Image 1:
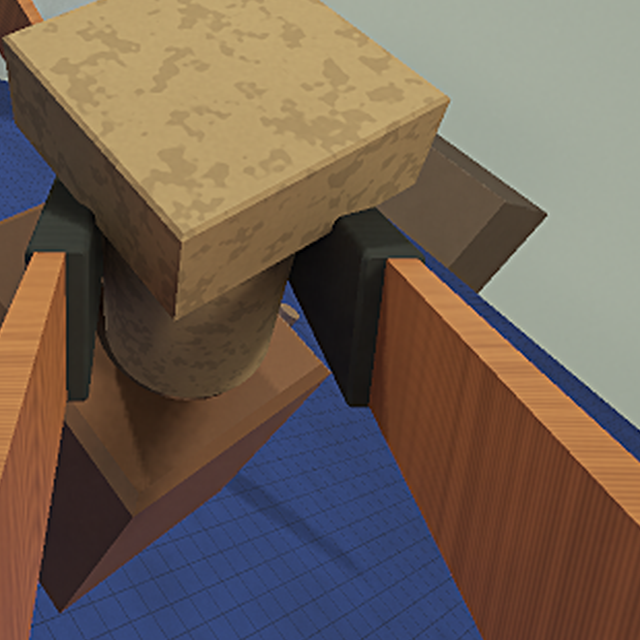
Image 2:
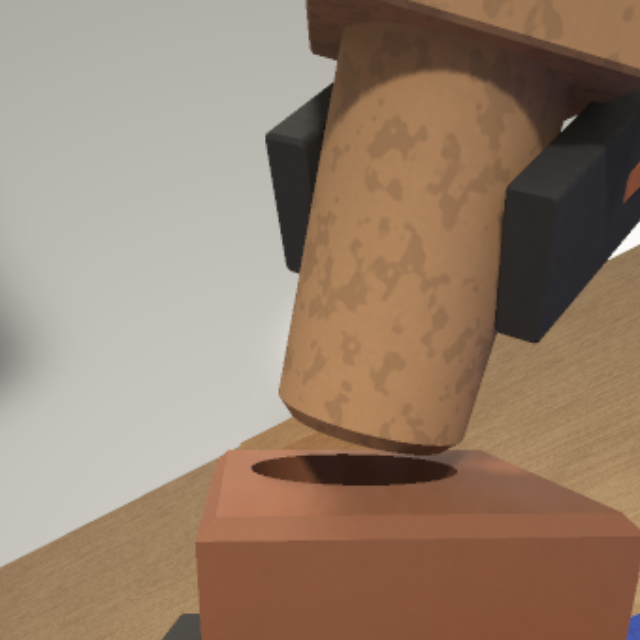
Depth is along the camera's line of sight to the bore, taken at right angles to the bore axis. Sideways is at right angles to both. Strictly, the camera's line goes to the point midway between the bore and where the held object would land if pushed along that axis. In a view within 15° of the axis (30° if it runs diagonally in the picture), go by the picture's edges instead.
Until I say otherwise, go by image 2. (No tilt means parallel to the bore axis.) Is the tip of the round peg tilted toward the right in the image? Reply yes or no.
no
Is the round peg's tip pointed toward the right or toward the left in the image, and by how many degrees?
Toward the left, 12°
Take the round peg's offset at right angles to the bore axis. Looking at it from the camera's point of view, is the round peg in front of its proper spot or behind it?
behind
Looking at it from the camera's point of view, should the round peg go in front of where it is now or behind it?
front
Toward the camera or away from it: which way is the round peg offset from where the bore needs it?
Away
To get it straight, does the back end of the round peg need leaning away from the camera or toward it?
Away from the camera
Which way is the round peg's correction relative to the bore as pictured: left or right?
Left
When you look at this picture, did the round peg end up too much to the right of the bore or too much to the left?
right
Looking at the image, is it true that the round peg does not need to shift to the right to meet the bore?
Yes
